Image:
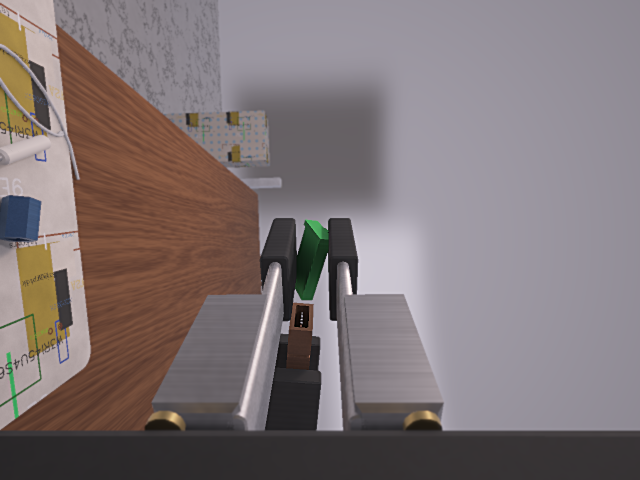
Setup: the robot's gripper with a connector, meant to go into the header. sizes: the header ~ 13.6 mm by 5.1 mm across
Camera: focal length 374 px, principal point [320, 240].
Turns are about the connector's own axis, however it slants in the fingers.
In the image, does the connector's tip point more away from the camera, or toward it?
away
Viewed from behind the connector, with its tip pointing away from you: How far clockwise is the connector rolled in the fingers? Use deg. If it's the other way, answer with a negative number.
-23
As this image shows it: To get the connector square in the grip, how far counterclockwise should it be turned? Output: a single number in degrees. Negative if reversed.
-23
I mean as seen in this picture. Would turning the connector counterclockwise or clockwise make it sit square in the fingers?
clockwise
